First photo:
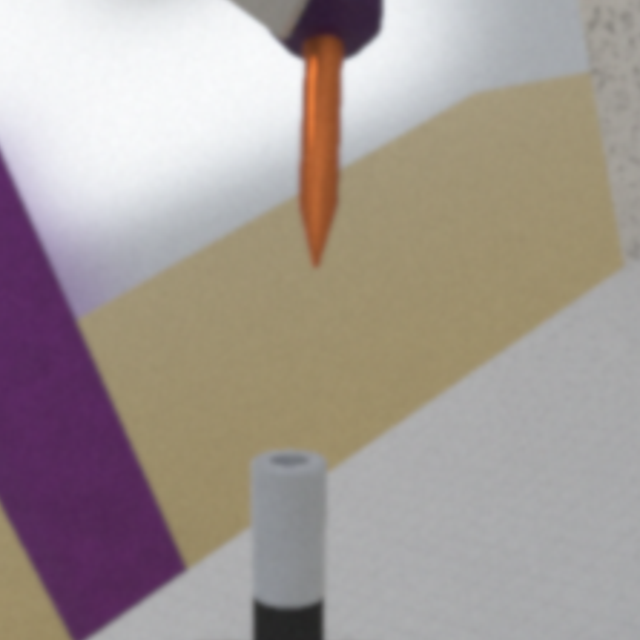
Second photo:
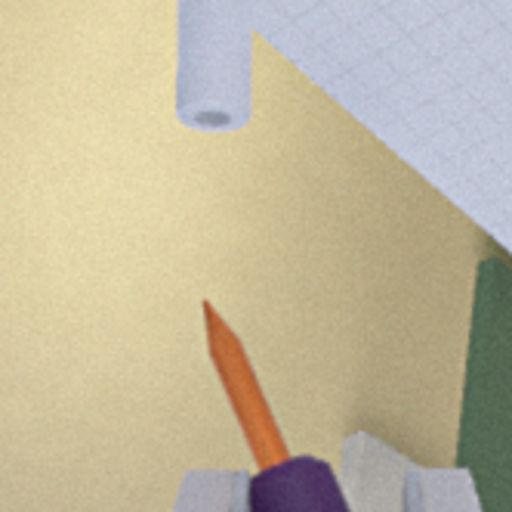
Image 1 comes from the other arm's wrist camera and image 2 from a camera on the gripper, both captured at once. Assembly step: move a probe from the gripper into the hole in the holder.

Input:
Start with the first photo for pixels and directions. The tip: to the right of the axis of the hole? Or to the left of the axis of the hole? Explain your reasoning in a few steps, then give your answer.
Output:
Tip at (315, 267), hole at (289, 460)
Gap along the axis ≈ 22.3 mm
Pushed straight in, it lands at (313, 463)
Its miss has a component of 23.9 px right
Scale that way ≈ 8.26 px/mm
Offset = 23.9 / 8.26 = 2.9 mm
So: right

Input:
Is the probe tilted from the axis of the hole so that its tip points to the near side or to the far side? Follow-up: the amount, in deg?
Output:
near side, 24 deg

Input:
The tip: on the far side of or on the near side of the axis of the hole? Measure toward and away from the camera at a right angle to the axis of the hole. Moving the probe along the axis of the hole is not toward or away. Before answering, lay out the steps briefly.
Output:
The first photo: tip at (315, 267), hole at (289, 460)
The second photo: tip at (204, 300), hole at (213, 119)
Let g be the gap along the axis, d the offset away from the first photo's camera, and s the offset to the right in the first photo
s ≈ 2.9 mm
In the first photo it looks 20.8 mm out along the axis: 0.96 g + 0.29 d = 20.8
In the second photo it looks -0.9 mm across the axis (right is positive): 0.98 d + 0.19 s = -0.9
Solving: g = 22.1 mm, d = -1.5 mm
So: near side

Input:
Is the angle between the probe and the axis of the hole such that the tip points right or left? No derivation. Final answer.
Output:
left

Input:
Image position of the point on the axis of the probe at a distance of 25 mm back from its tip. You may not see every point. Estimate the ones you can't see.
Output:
(324, 31)

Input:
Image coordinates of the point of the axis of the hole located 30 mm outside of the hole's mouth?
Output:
(290, 190)

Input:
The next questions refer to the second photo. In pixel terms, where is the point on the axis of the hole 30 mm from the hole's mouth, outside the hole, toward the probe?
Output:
(211, 355)

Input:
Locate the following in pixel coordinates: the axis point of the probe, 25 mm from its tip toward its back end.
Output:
(282, 479)

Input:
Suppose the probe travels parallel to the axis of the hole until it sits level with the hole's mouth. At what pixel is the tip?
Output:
(205, 128)
